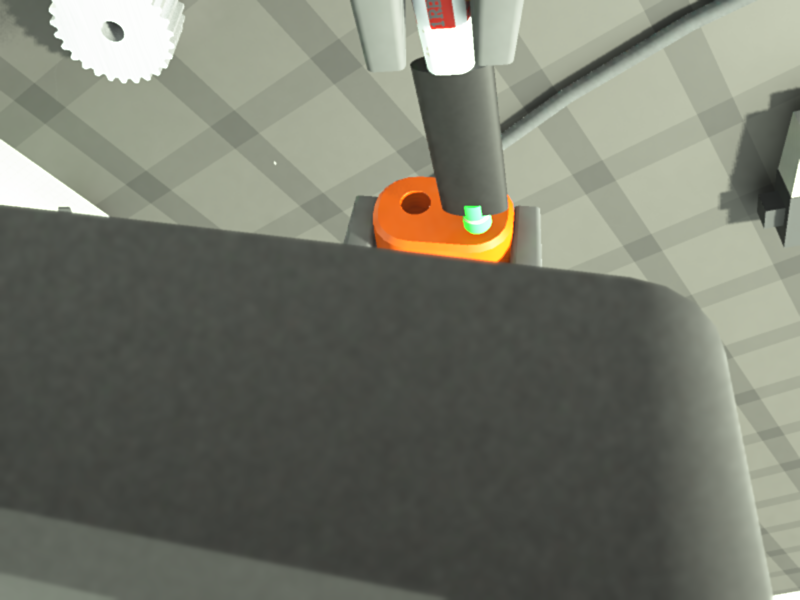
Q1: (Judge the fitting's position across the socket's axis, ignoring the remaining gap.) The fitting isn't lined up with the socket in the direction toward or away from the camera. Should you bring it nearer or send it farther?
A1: Farther

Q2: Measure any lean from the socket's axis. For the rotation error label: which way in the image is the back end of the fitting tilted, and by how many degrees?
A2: Left, 6°

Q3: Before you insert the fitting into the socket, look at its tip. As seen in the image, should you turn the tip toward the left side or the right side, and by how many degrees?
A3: The left side, 6 degrees

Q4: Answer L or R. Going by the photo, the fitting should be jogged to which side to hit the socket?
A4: L

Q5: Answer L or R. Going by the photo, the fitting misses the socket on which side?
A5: R
